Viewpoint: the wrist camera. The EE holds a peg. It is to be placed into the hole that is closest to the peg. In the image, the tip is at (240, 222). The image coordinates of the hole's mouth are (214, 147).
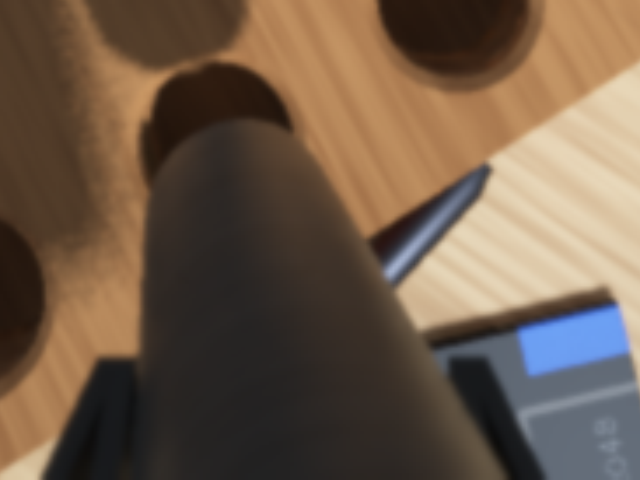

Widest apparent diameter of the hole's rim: 172 px
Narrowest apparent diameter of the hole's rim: 159 px

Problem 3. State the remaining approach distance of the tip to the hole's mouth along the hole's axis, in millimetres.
Hard to tell when looking along the axis: probably 27 to 47 mm. A side view would settle it.
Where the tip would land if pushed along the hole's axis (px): (249, 152)

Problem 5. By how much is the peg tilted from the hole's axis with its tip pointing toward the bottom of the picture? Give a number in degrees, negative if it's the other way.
0.9

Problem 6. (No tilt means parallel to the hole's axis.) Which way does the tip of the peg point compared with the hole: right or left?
Left

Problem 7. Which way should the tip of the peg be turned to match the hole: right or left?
Right

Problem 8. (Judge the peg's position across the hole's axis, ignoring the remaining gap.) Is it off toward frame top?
No

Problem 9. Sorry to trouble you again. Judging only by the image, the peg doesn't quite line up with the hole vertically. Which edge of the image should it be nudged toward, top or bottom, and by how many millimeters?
Top, 0.9 mm

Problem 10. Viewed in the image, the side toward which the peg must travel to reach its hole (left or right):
Left

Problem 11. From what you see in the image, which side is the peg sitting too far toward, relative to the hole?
The right
